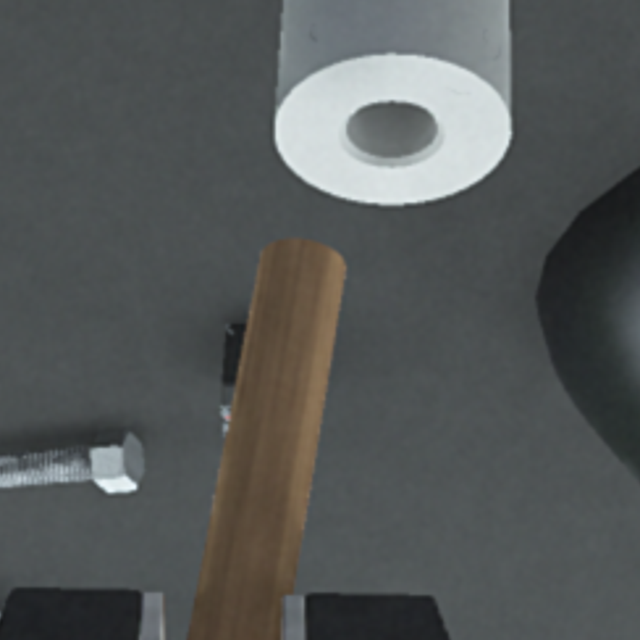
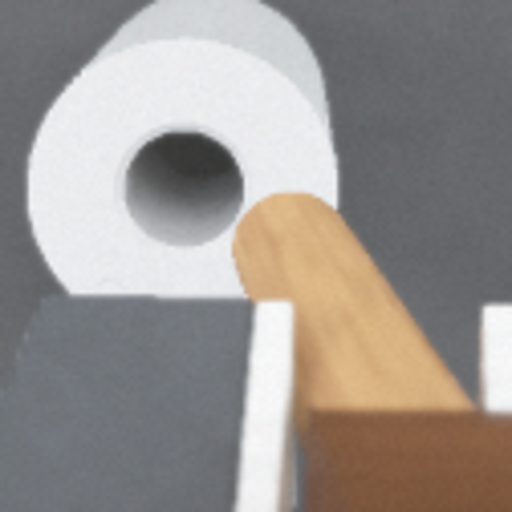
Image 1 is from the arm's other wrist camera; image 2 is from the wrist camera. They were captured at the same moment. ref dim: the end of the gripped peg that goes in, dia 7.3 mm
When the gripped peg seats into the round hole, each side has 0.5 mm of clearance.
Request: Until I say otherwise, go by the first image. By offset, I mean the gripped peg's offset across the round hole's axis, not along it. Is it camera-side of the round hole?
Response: Yes.
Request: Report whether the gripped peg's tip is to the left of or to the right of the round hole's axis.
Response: Left
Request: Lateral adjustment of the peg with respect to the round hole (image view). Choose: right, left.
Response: Right
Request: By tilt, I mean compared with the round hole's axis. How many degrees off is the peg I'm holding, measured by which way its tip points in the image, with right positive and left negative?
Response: 5.8°
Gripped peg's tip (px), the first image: (303, 263)
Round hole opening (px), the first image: (391, 135)
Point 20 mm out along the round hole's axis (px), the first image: (385, 333)
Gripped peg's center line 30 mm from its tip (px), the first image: (243, 602)
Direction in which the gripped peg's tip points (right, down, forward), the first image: [0.16, -0.91, 0.37]
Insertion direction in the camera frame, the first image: [0.06, -0.93, 0.37]
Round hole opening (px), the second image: (183, 190)
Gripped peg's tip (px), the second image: (290, 248)
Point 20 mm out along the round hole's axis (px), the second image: (166, 247)
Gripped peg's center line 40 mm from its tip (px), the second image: (387, 431)
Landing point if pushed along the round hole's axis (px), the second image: (290, 207)
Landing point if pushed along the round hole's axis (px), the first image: (311, 121)
